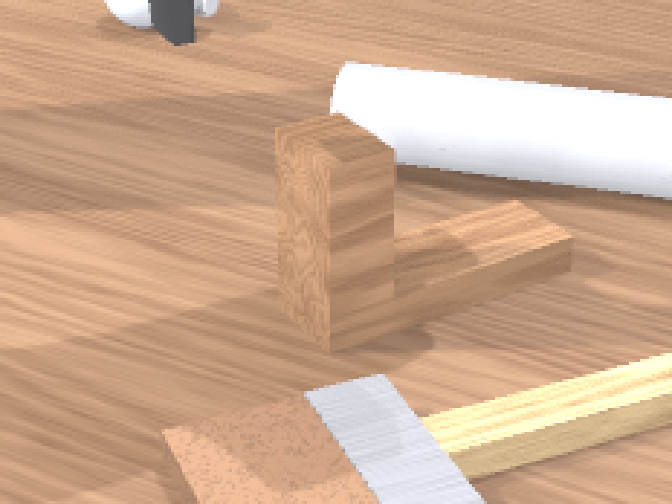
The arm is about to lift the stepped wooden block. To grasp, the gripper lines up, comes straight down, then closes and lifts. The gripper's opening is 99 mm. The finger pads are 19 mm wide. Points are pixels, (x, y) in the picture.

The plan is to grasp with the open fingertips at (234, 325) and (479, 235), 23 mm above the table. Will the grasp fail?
No.
